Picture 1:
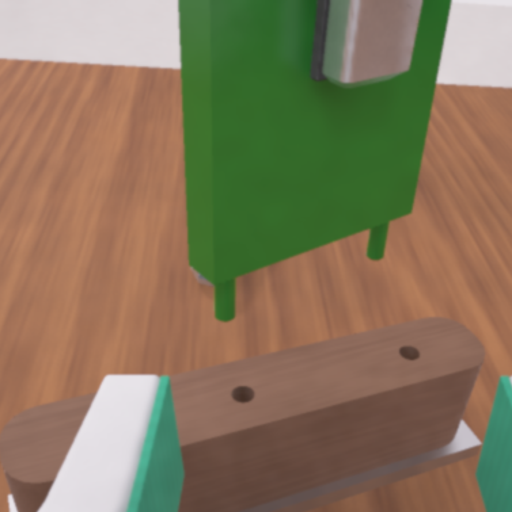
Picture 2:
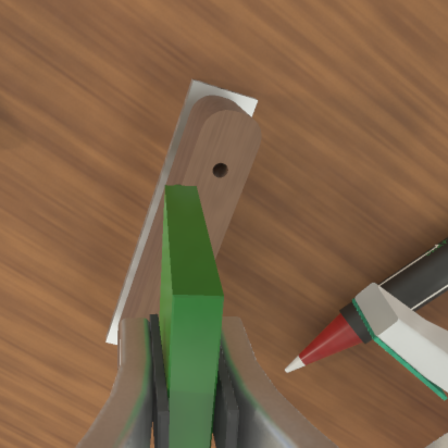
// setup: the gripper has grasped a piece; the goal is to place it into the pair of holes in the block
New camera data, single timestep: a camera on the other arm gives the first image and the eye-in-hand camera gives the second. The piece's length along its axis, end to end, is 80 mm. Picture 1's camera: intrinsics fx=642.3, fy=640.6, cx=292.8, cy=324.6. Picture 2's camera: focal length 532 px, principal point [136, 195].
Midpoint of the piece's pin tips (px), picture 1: [306, 284]
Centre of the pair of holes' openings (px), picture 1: [330, 372]
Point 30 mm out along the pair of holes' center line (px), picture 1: [346, 277]
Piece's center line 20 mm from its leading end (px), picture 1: [312, 210]
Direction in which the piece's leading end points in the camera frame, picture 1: [-0.06, 0.80, 0.59]
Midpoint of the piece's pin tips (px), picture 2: [174, 256]
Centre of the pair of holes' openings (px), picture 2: [198, 227]
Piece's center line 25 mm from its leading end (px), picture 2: [177, 292]
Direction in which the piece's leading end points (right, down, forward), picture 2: [0.03, -0.33, 0.95]
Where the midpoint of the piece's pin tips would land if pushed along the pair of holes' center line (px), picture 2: [169, 231]
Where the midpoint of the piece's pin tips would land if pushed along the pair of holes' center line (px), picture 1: [298, 350]
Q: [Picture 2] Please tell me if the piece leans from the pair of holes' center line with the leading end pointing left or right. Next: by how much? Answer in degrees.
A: 3 deg right
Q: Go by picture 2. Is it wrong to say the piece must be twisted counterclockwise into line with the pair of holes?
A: Yes
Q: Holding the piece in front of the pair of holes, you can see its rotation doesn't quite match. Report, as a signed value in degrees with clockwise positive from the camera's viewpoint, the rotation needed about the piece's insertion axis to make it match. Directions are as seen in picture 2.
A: +16 degrees
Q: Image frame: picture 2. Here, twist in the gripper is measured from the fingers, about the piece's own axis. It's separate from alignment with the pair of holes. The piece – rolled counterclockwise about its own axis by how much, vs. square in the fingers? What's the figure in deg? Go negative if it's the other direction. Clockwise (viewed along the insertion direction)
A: -1
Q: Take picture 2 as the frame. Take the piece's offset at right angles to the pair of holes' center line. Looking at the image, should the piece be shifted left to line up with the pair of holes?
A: No
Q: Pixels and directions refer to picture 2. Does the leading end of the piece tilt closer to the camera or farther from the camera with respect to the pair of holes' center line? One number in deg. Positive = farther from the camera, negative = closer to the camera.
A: 2
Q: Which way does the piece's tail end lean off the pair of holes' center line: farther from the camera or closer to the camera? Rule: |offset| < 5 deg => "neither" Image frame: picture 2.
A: neither
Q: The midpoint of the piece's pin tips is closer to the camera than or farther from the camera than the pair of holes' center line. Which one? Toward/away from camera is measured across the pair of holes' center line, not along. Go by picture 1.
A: Farther
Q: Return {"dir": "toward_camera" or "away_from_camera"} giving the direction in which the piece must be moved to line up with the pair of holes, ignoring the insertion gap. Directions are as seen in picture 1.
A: {"dir": "toward_camera"}
